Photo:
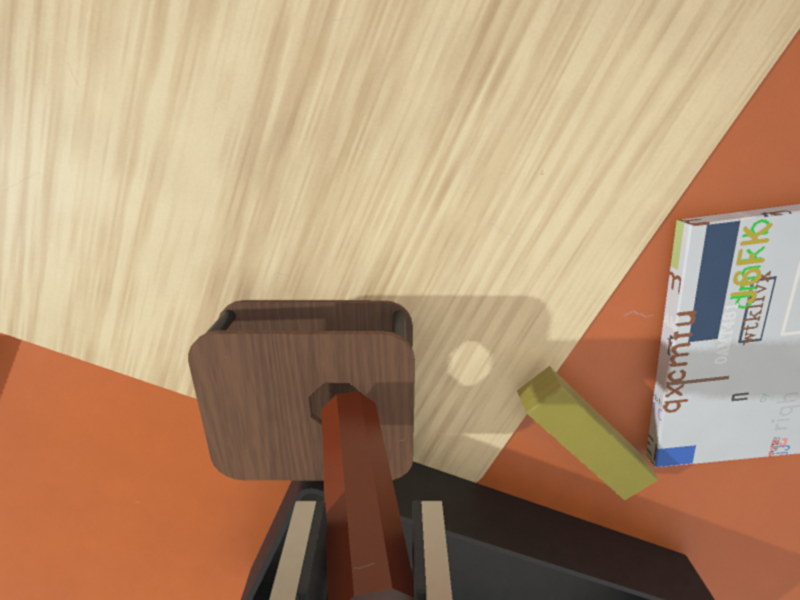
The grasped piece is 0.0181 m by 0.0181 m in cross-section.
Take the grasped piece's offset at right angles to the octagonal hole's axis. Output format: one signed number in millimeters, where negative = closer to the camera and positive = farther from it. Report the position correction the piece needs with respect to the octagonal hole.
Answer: 2
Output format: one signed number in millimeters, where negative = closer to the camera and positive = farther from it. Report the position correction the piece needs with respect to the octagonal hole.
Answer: 2
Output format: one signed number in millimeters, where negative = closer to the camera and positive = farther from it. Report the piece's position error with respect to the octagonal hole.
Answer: -2
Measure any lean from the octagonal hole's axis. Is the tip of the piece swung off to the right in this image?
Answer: No.
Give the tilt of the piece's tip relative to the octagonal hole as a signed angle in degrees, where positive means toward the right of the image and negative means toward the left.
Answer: -11°
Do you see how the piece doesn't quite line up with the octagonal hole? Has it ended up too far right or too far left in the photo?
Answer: It's ended up too far right.
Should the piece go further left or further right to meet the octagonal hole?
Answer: left
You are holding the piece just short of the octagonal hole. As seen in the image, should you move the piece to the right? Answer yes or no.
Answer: No
